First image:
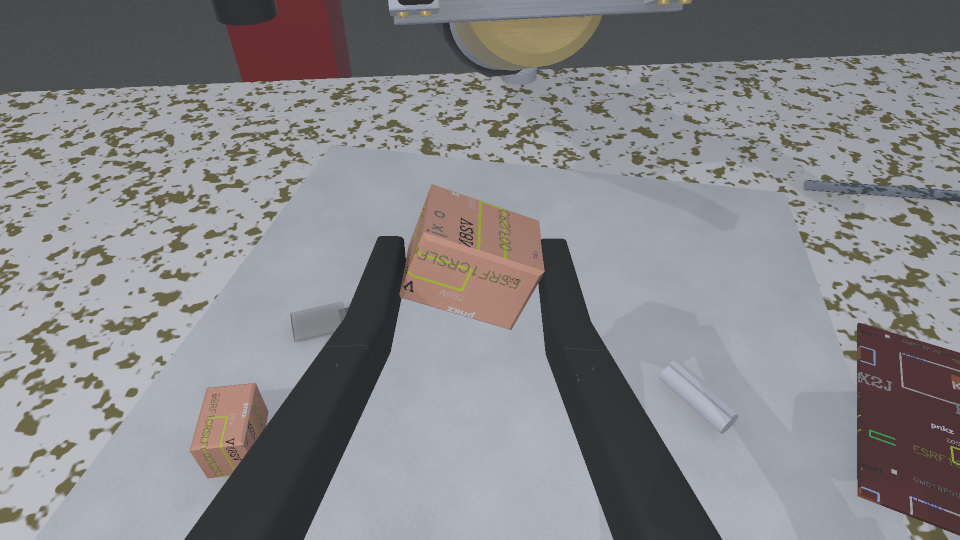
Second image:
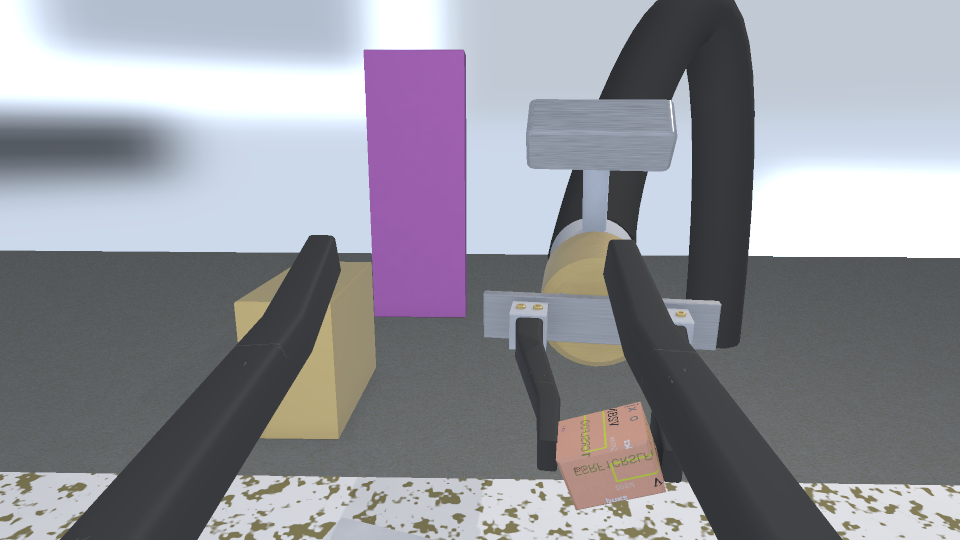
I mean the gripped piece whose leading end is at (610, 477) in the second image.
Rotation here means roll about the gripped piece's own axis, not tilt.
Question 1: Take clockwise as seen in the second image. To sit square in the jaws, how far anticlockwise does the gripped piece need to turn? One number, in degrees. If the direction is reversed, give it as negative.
-21

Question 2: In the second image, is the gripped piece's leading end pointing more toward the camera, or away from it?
toward
